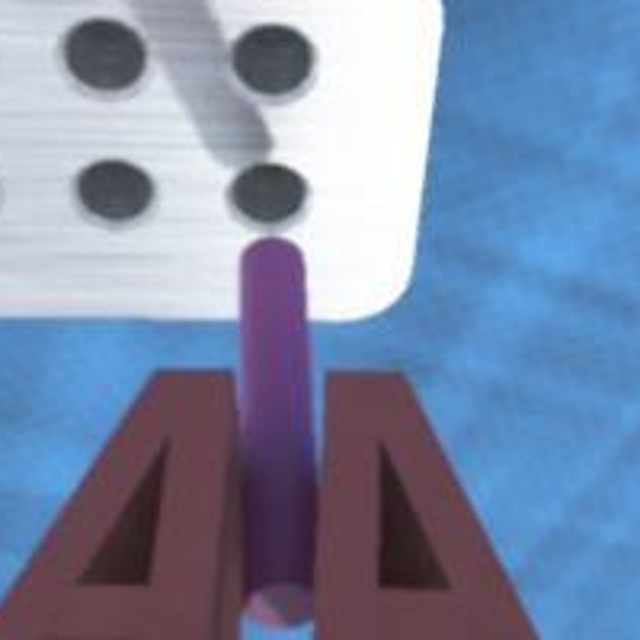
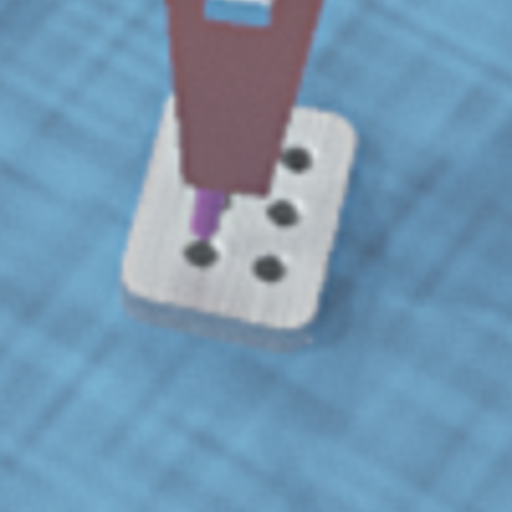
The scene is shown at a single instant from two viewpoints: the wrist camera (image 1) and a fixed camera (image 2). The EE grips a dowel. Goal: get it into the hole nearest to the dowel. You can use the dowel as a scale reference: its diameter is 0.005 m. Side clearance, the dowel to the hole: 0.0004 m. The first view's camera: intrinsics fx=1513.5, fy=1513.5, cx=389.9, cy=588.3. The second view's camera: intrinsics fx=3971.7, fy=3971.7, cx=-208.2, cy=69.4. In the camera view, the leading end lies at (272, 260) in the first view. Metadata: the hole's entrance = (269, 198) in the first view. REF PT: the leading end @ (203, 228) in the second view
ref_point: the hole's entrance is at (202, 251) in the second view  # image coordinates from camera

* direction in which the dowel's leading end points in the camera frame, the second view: [-0.03, 0.60, 0.80]
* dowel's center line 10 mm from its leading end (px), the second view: (210, 194)
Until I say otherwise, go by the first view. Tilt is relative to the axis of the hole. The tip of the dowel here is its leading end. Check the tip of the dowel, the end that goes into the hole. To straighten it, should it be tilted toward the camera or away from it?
Toward the camera
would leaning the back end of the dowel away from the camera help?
yes
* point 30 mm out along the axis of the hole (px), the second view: (214, 147)
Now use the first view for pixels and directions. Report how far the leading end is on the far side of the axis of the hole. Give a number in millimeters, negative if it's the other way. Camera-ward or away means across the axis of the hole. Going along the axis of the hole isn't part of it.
0
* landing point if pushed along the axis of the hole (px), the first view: (269, 201)
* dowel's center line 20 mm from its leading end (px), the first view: (279, 456)
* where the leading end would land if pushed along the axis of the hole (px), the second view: (200, 251)
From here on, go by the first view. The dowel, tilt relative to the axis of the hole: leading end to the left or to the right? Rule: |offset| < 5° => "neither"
neither
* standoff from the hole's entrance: 7 mm
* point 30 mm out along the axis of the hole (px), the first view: (284, 501)
